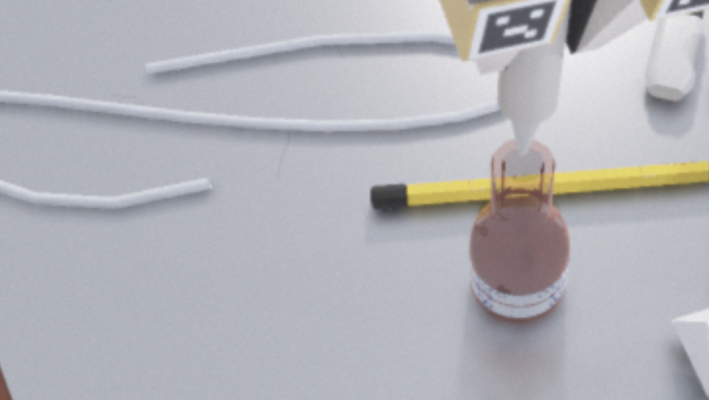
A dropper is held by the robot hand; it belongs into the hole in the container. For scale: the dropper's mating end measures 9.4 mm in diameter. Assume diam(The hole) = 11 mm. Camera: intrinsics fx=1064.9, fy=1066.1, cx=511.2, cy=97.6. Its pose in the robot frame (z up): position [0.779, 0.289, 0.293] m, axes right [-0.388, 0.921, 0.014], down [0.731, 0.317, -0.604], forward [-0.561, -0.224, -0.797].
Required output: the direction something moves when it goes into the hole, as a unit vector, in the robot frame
[0.00, 0.00, -1.00]
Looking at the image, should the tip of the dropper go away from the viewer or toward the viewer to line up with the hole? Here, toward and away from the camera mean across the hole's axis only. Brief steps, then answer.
Tip at [522, 152], hole at [523, 164]
Gap along the axis ≈ 17.3 mm
Pushed straight in, it lands at [521, 191]
Its miss has a component of 26.9 px toward the viewer
Scale that way ≈ 3.29 px/mm
Offset = 26.9 / 3.29 = 8.2 mm
=> Away
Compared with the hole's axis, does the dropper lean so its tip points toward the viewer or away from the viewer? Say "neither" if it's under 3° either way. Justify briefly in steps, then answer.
Tip at [522, 152]
30 mm back along its center line: [529, 72]
If it were straight, that would be at [525, 75]
The difference has a component of 2.7 px away from the viewer
At about 3.58 px/mm, that's 2.7 / 3.58 = 0.8 mm
Its rear end leans asin(0.8 / 30) = 2° that way, so its tip points toward the viewer
=> neither
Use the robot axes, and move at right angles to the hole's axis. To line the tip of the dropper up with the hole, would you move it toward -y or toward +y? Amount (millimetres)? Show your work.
Move to the right ≈ 0.2 mm, along [-0.35, 0.94, 0.00]
Move away from the viewer ≈ 8.2 mm, along [-0.94, -0.35, 0.00]
y: 0.2 × 0.94 + 8.2 × -0.35 = -2.7 mm
=> 2.7 mm -y
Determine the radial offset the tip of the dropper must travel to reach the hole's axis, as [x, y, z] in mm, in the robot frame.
[-7.7, -2.7, 0.0]
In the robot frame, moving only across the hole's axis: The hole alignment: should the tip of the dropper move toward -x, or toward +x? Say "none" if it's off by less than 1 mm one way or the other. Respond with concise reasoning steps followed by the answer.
Move to the right ≈ 0.2 mm, along [-0.35, 0.94, 0.00]
Move away from the viewer ≈ 8.2 mm, along [-0.94, -0.35, 0.00]
x: 0.2 × -0.35 + 8.2 × -0.94 = -7.8 mm
=> -x
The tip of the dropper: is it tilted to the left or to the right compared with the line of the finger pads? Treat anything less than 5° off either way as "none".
none
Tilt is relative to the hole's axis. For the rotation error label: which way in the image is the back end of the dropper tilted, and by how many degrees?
Right, 2°
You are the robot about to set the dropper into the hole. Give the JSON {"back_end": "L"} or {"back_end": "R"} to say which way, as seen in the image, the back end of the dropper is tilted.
{"back_end": "R"}
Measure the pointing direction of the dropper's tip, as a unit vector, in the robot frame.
[0.03, -0.02, -1.00]
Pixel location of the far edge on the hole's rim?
[523, 146]
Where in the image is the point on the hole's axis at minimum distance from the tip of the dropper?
[524, 125]
